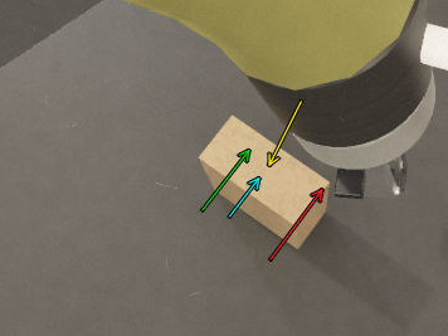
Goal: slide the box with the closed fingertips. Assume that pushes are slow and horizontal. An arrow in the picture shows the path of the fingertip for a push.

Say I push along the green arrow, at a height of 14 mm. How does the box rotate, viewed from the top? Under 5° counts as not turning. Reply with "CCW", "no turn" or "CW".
CW
